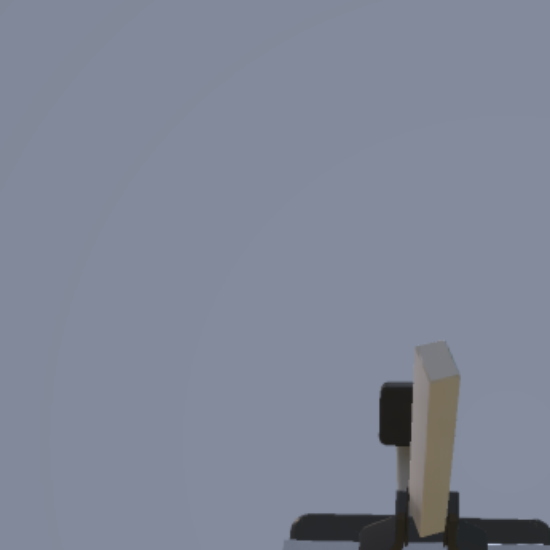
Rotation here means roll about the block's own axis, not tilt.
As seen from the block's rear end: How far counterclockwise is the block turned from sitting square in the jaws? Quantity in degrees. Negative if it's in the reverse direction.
-19
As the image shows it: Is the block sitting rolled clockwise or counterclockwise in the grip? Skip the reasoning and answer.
Counterclockwise
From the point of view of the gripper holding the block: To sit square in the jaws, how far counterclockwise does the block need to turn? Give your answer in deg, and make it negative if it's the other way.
19
